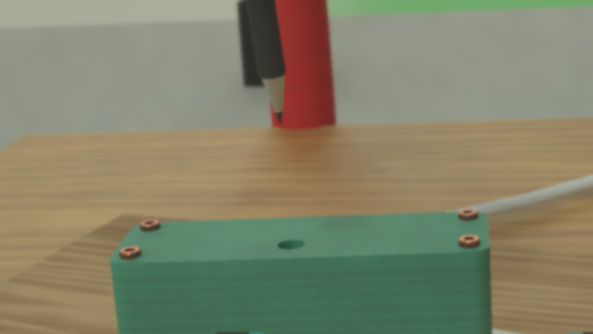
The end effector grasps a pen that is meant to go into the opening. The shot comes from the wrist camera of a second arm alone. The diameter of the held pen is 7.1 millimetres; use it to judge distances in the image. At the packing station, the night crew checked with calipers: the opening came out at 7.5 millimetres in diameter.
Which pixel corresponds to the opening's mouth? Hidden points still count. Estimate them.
(291, 244)
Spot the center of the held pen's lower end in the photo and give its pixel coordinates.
(280, 122)
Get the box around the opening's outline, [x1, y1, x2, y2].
[277, 239, 304, 249]
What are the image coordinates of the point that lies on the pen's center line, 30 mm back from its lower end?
(263, 17)
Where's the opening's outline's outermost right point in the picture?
(304, 243)
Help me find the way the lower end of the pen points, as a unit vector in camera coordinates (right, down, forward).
[0.09, 0.88, 0.46]
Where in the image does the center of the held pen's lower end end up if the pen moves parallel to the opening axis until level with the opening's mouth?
(290, 249)
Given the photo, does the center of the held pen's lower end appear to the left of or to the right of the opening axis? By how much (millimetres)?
0 mm
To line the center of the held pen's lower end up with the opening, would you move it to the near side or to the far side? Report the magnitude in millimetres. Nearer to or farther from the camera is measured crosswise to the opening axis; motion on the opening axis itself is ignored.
Far side, 4 mm
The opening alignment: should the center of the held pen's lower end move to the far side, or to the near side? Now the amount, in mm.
Far side, 4 mm
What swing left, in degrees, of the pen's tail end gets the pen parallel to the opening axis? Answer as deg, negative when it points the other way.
-4
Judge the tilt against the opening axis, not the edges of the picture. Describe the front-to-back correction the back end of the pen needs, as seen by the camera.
Leaning away from the camera
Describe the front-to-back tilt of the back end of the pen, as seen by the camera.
Leaning toward the camera
